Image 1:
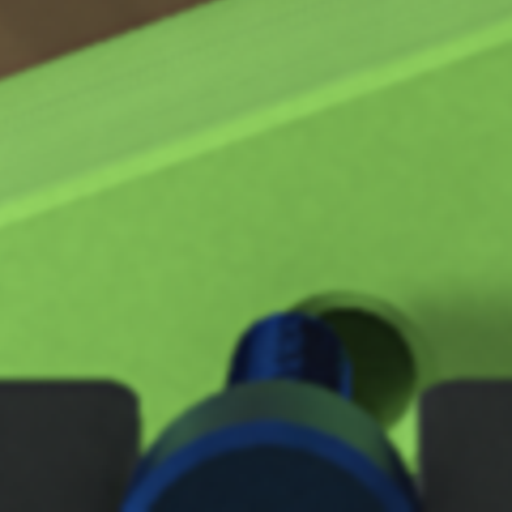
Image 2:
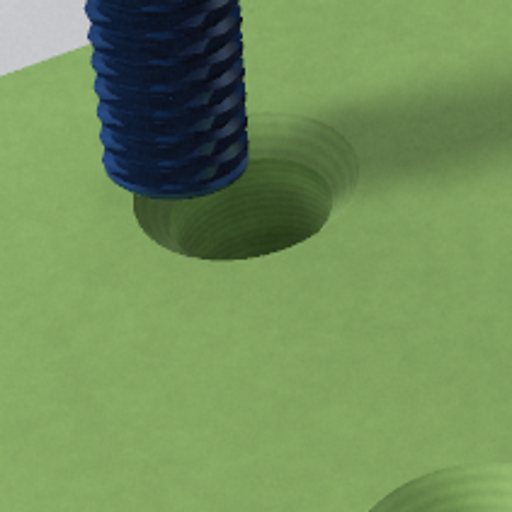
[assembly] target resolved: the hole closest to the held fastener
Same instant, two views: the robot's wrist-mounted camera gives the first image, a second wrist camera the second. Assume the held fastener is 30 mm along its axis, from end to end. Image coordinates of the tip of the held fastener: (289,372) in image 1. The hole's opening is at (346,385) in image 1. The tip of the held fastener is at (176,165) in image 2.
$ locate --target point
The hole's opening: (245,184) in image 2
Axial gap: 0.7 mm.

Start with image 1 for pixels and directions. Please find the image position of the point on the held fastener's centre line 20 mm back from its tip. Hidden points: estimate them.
(275,506)
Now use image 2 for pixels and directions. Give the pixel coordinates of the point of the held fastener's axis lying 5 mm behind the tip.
(165,37)
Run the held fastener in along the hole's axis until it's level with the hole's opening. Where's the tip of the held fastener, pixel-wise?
(180,180)
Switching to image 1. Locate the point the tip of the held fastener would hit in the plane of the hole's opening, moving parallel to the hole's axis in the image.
(291,366)
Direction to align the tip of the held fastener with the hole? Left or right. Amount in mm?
right, 3 mm
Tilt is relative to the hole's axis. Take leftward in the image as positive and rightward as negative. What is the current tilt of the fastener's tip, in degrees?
4°
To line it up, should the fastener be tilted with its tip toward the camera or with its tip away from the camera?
Tilt it 10° with its tip toward the camera.
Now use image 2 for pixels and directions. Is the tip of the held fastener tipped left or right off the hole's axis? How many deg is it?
left, 9°
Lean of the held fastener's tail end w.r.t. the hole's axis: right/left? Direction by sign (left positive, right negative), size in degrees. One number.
-9
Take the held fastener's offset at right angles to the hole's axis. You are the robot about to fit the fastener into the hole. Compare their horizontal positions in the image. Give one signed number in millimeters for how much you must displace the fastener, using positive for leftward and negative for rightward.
-2 mm
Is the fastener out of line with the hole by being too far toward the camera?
No
